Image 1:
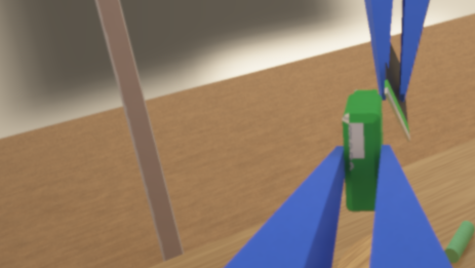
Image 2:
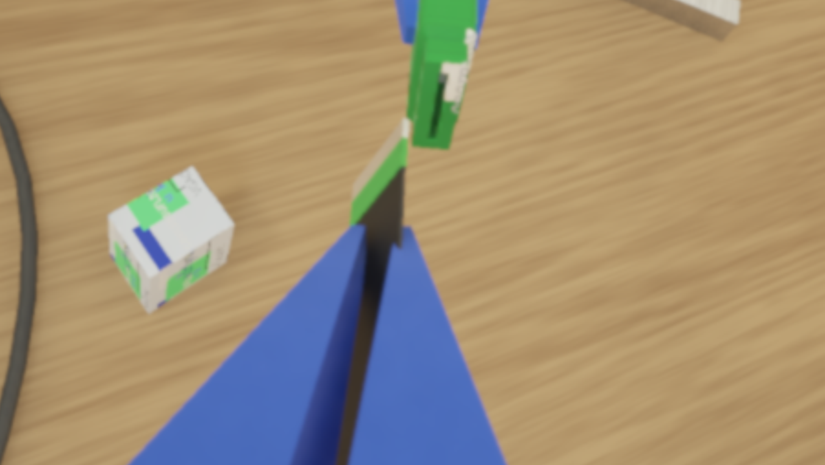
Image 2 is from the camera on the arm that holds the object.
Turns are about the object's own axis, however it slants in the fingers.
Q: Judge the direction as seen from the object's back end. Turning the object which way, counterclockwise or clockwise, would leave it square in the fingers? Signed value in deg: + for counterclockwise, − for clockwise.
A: +28
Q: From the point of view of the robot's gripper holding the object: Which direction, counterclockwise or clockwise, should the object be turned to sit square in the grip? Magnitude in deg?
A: counterclockwise, 28°
